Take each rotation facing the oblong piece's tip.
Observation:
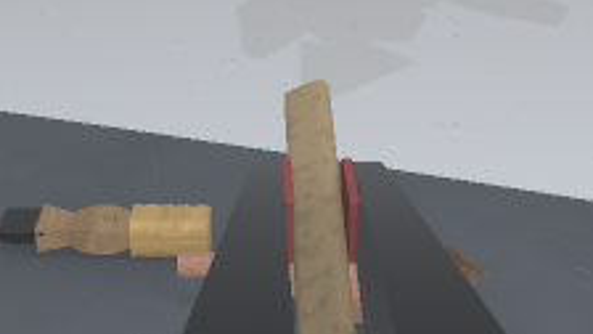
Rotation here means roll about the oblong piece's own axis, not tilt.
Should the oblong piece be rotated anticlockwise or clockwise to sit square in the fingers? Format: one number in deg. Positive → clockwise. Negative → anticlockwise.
-29
